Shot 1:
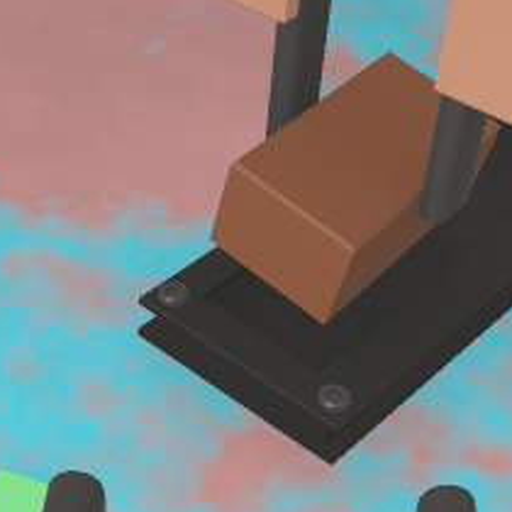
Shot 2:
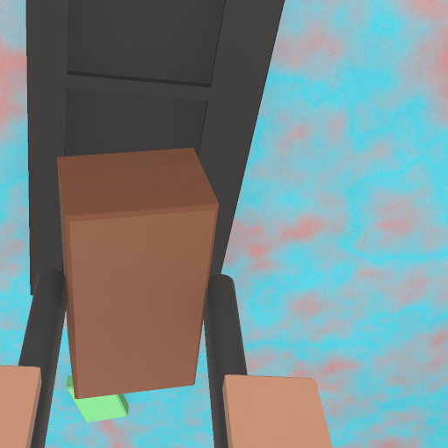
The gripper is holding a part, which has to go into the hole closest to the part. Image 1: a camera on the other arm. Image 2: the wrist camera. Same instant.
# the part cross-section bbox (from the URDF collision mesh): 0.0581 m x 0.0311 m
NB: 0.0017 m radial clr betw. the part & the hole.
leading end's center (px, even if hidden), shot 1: (343, 219)
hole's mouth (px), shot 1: (344, 270)
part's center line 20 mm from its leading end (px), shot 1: (369, 153)
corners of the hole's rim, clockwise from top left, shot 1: (200, 296), (364, 183), (478, 245), (319, 372)
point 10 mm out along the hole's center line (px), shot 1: (349, 236)
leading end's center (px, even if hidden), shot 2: (123, 248)
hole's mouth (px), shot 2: (127, 197)
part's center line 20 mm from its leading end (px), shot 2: (136, 304)
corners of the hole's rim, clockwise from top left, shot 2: (66, 87), (208, 100), (175, 284), (61, 274)
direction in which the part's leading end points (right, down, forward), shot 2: [-0.15, -0.61, 0.78]
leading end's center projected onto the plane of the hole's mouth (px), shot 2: (126, 208)
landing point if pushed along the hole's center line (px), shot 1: (334, 277)

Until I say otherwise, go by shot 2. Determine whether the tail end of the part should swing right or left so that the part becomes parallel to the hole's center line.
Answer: left

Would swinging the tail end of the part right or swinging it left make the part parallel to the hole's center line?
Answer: left

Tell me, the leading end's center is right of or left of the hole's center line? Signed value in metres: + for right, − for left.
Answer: -0.0001

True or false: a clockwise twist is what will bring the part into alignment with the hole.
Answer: True

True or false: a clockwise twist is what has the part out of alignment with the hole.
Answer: False

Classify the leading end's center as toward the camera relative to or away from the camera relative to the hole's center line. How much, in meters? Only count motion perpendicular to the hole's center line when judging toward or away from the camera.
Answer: away, 0.0038 m

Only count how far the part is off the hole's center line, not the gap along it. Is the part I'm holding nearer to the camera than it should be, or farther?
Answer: It's farther than it should be.

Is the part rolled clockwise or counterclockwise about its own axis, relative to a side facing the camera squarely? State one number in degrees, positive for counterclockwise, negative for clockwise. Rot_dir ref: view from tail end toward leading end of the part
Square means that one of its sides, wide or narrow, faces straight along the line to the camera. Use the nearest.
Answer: -11
